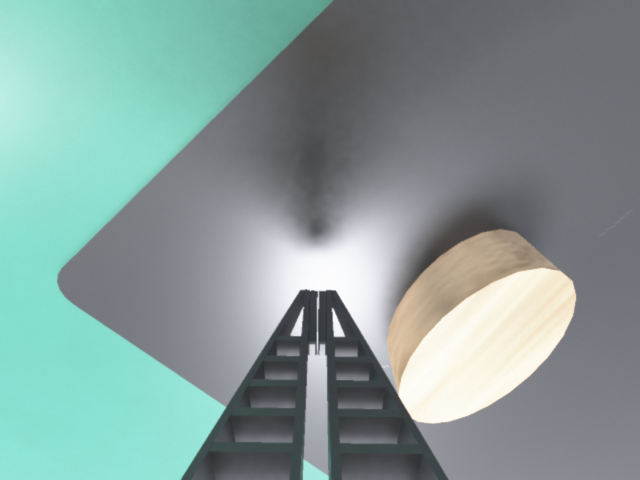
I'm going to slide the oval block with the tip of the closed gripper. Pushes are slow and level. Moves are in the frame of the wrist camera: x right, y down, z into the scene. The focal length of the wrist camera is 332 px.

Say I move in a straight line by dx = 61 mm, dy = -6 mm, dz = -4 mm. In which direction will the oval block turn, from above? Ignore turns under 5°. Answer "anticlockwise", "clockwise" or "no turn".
clockwise
